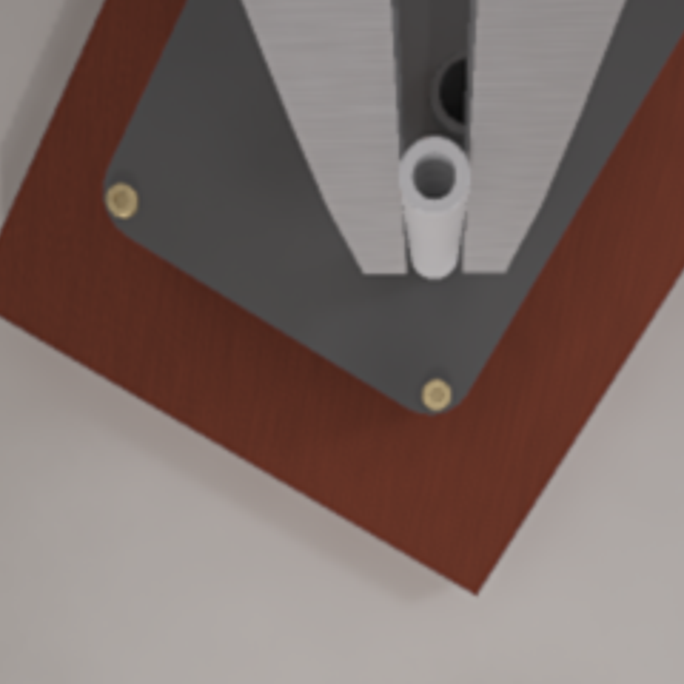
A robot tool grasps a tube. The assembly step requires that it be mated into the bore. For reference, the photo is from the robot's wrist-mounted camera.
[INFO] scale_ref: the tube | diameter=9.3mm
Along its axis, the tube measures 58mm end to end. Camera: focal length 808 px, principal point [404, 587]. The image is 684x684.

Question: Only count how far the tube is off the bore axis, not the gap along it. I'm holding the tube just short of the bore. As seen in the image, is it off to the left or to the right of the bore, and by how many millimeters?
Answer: To the left, 6.4 mm

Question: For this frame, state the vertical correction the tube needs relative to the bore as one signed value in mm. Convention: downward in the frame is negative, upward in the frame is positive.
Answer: +29.0 mm

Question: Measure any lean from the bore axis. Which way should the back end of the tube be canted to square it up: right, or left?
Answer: It should be canted right.
